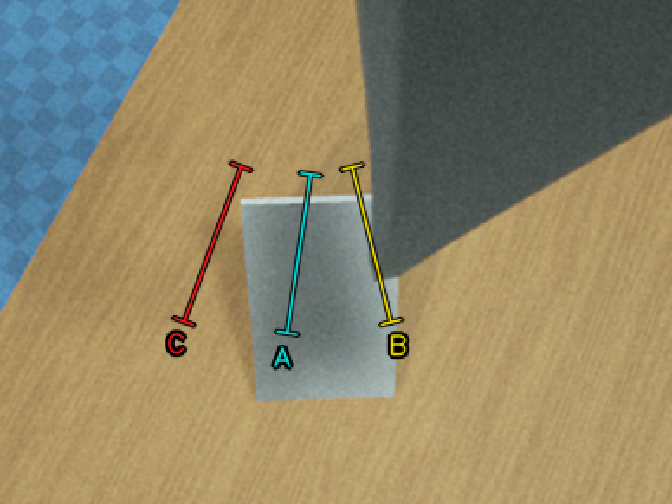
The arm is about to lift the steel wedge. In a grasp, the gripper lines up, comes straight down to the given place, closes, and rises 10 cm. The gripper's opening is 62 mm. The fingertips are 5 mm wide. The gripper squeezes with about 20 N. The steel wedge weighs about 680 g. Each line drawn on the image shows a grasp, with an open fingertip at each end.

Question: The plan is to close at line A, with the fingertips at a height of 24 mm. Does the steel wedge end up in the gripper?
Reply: No
